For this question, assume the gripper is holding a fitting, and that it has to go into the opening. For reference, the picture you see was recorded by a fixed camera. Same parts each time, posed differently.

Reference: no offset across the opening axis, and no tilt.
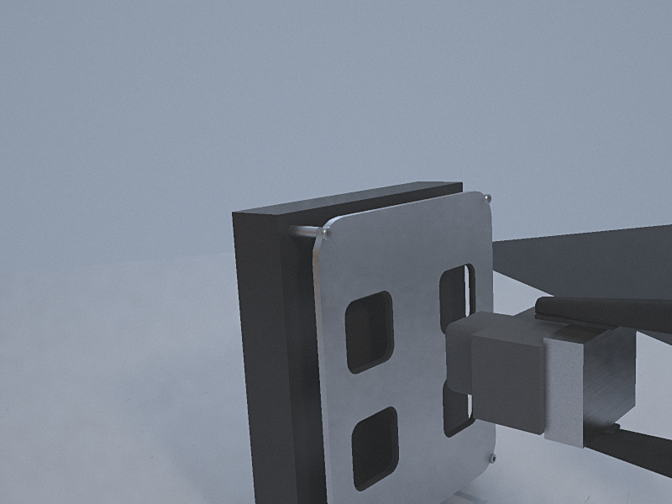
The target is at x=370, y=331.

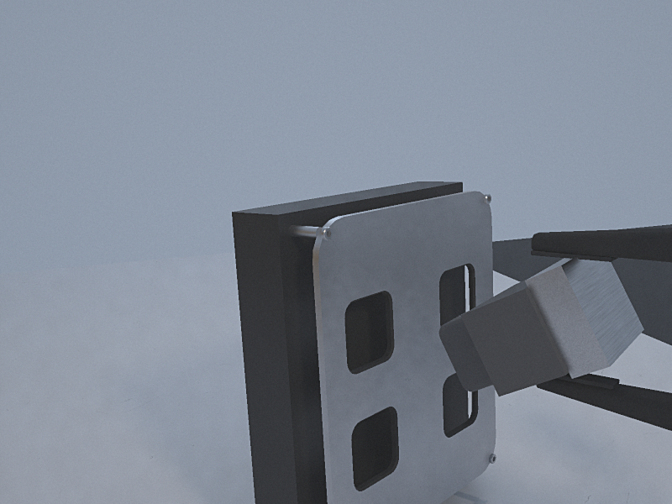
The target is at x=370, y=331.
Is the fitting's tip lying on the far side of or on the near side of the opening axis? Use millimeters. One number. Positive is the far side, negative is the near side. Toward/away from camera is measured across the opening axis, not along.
-3.4
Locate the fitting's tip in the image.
x=465, y=351
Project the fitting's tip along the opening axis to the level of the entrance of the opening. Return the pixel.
x=365, y=332

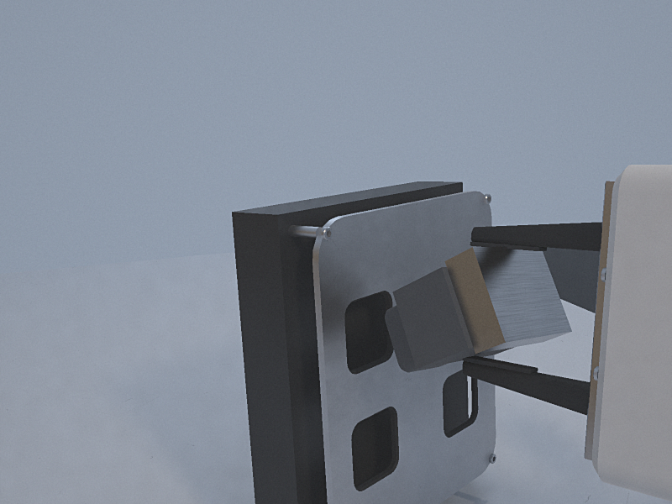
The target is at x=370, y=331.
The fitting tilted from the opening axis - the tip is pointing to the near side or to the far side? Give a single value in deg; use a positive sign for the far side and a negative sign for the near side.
10.4
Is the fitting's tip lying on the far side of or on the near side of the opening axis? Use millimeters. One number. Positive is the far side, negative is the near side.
2.4
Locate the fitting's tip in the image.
x=412, y=339
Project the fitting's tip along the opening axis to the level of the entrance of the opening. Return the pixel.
x=373, y=331

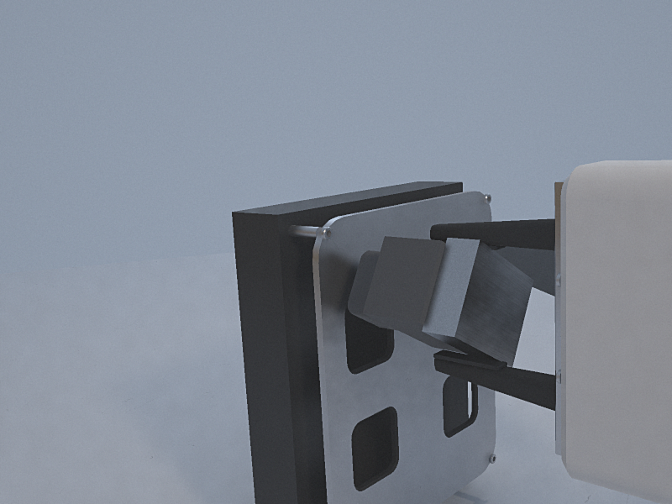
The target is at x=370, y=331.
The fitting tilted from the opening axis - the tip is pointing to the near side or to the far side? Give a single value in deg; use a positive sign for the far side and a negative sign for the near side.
0.0
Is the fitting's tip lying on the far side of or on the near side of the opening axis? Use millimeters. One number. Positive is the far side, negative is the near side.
-14.4
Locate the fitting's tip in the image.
x=372, y=289
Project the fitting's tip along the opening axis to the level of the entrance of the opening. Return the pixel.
x=357, y=287

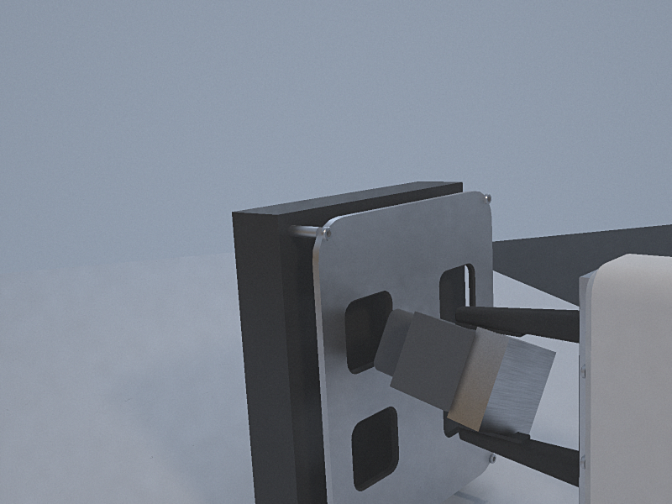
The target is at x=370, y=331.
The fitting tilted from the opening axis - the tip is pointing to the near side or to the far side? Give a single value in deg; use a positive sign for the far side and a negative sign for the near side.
-2.8
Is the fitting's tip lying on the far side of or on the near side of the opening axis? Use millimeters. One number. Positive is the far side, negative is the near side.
4.2
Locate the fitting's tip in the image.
x=398, y=341
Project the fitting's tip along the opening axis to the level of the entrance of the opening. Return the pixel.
x=375, y=337

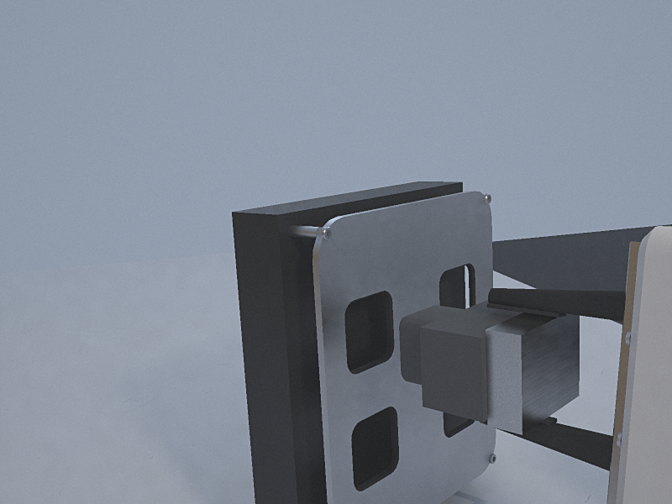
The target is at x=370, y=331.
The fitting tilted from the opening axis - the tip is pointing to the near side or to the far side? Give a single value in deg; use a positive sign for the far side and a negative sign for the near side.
0.1
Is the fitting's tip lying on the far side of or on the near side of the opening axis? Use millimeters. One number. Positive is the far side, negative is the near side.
-1.7
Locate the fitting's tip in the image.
x=419, y=342
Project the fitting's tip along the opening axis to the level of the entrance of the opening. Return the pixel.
x=368, y=332

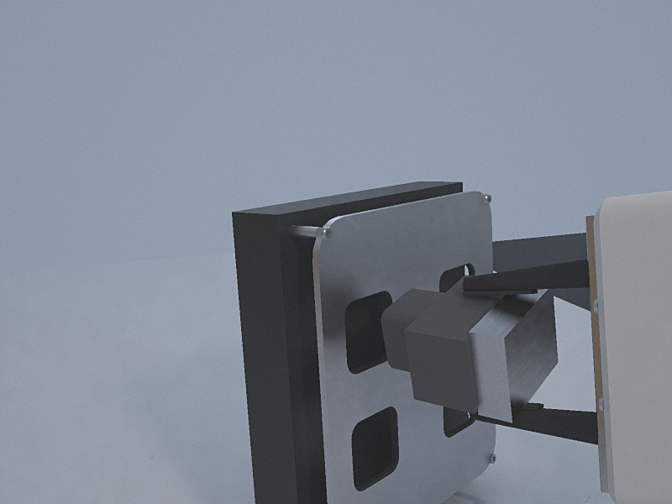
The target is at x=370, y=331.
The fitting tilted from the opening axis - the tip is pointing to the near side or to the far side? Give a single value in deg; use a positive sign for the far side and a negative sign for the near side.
-5.1
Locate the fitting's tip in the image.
x=400, y=327
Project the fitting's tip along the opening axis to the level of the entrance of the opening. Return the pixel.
x=371, y=322

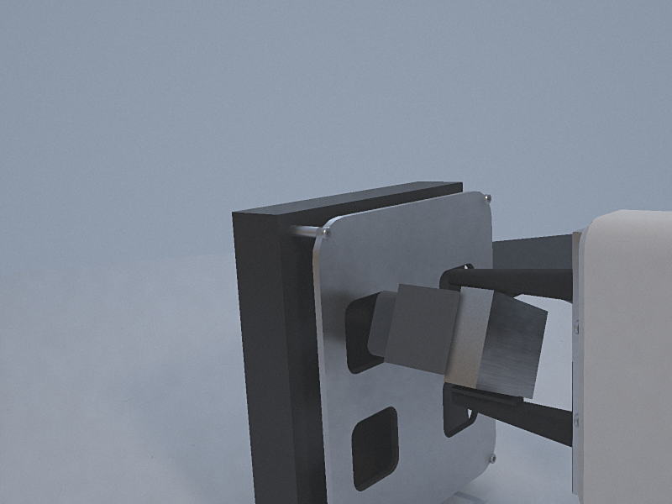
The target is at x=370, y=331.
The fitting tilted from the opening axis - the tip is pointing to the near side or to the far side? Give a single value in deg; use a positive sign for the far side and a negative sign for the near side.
0.0
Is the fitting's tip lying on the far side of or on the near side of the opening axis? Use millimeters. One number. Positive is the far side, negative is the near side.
-1.1
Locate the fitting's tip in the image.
x=390, y=325
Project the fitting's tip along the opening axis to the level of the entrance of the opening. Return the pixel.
x=370, y=322
